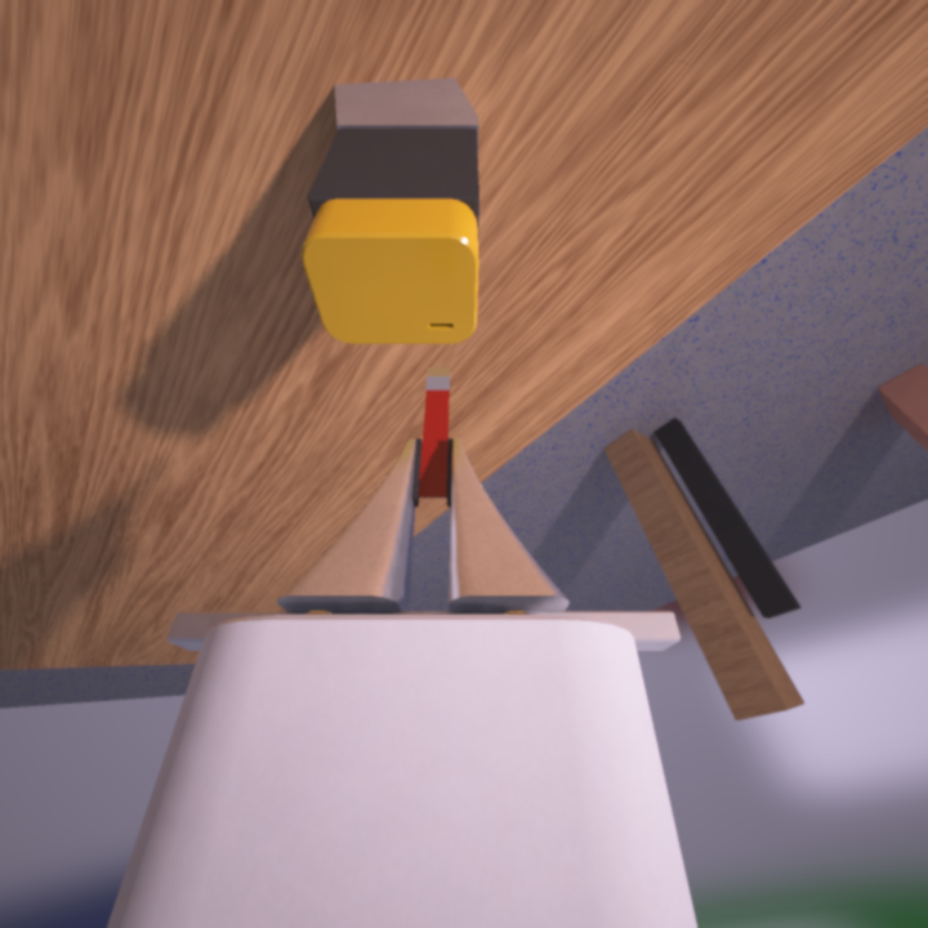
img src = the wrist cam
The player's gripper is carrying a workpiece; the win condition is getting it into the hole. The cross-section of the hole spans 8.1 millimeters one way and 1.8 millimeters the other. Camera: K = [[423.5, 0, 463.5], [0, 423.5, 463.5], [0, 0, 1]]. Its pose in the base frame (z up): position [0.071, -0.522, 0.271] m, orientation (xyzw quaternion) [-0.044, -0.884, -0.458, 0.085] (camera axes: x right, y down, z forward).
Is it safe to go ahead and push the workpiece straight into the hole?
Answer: Yes. It's lined up and straight, so guide it straight in.

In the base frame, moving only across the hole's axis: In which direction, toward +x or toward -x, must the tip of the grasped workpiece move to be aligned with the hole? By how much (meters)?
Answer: 0.0000 m

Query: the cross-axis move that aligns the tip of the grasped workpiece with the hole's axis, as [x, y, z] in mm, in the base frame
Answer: [0.0, 0.0, 0.0]

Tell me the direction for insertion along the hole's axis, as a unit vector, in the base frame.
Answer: [-0.19, 0.00, -0.98]

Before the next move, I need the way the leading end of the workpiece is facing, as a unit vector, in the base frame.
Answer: [-0.19, 0.00, -0.98]
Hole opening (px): (441, 326)
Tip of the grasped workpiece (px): (439, 368)
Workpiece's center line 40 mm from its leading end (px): (433, 471)
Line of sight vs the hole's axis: 36.8°
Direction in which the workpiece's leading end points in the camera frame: [0.00, -0.82, 0.58]
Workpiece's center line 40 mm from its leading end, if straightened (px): (433, 471)
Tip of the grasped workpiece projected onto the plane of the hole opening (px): (441, 326)
